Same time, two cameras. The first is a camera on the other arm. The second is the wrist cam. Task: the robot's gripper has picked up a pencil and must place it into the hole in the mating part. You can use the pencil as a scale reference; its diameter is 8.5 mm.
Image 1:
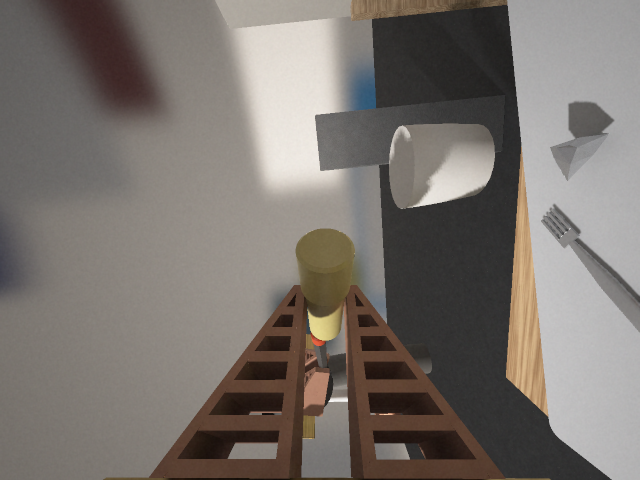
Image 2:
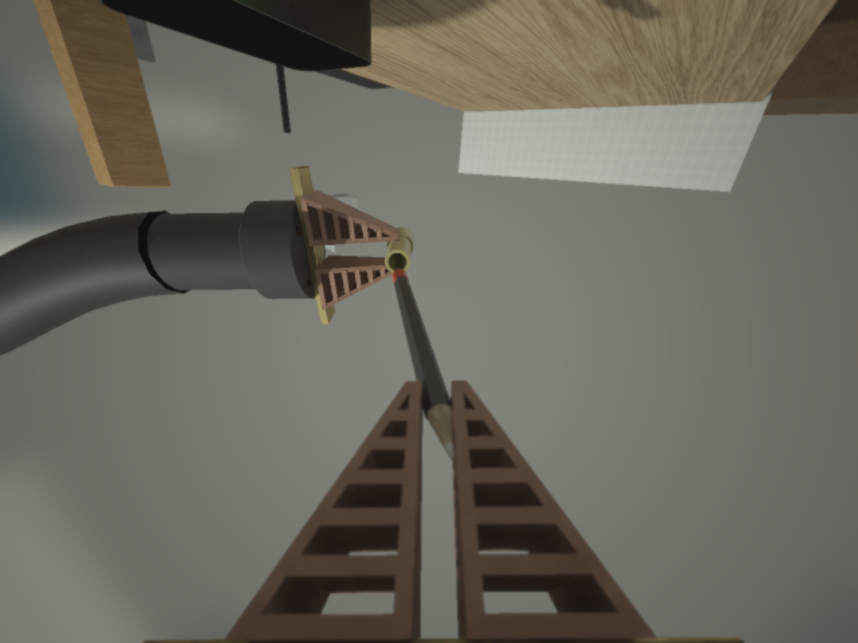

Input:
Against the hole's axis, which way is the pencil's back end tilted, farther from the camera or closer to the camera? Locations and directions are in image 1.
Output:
farther
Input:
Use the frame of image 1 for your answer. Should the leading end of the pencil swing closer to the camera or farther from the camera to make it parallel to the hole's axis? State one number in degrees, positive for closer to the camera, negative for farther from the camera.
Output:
-8
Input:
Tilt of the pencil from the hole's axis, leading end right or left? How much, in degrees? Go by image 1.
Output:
left, 1 degree
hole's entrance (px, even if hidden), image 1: (325, 324)
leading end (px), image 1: (318, 332)
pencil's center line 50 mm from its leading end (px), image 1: (321, 350)
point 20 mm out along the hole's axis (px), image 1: (325, 340)
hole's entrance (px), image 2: (397, 262)
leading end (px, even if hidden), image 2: (399, 275)
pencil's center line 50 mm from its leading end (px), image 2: (409, 309)
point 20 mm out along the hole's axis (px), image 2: (395, 272)
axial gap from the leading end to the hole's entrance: 13.4 mm
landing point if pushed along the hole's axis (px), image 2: (400, 268)
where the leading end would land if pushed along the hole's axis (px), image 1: (317, 322)
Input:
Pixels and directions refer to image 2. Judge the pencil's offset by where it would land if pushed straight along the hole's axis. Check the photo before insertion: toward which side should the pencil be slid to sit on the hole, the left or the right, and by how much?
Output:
The left, 2.3 mm
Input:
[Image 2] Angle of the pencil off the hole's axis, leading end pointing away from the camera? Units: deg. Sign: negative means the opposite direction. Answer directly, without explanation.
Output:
2
